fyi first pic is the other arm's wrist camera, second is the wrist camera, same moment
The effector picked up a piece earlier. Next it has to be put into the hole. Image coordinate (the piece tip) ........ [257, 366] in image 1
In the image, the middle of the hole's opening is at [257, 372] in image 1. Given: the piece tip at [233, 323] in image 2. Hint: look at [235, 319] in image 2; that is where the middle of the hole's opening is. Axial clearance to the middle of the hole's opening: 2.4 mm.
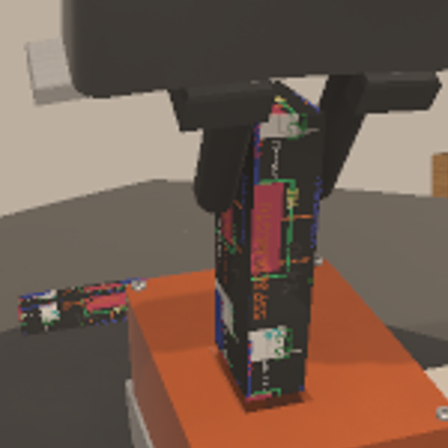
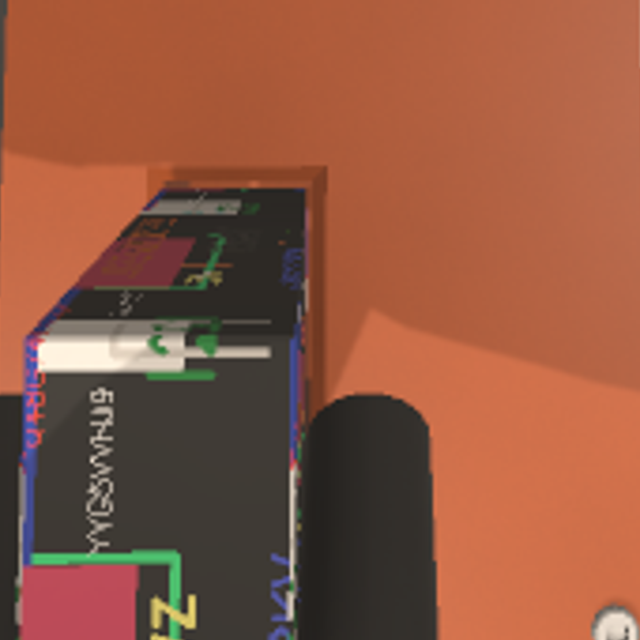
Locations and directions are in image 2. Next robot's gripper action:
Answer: It's lined up and straight, so push it straight in.

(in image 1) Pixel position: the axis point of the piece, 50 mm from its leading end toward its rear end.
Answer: [263, 226]

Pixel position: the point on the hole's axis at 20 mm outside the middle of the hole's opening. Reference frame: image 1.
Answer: [259, 320]

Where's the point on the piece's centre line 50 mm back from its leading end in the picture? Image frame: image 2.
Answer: [202, 433]

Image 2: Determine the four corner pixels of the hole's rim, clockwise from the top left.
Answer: [162, 182], [311, 182], [310, 459], [157, 461]

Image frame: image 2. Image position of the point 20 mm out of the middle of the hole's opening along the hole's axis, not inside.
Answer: [225, 354]

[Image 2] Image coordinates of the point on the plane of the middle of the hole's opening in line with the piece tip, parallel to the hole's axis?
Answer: [234, 319]

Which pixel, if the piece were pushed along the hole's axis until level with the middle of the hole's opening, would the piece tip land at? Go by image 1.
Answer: [257, 372]
